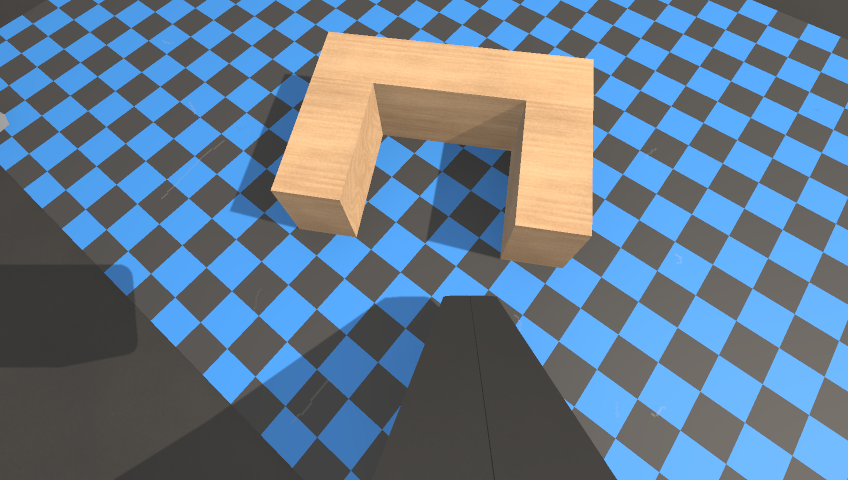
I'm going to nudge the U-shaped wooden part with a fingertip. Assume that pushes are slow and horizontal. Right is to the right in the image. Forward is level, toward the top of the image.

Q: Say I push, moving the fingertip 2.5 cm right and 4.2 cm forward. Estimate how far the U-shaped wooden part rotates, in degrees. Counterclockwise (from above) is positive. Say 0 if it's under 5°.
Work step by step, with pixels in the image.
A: The push goes from [468, 306] to [538, 179].
In the image, it goes mostly up.
The center of mass is at [444, 132].
The push's line passes right of the center of mass.
Pushing up, right of the center of mass, turns it counterclockwise.
Answer: 21

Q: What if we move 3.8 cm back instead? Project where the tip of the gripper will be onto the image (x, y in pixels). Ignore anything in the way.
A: [475, 454]

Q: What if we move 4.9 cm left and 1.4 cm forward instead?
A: [304, 261]
